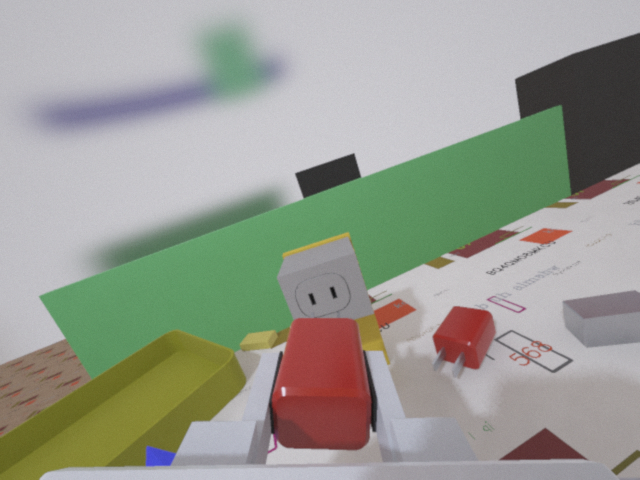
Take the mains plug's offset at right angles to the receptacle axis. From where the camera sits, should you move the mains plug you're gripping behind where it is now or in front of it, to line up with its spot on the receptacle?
In front
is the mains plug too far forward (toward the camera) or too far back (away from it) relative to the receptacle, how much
too far back, 1.5 mm
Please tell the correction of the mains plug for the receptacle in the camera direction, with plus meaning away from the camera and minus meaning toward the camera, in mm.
-1.5 mm
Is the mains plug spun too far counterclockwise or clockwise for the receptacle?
Clockwise
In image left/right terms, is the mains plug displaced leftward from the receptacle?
No
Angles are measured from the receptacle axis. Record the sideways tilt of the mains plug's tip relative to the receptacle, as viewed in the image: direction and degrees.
Right, 3°
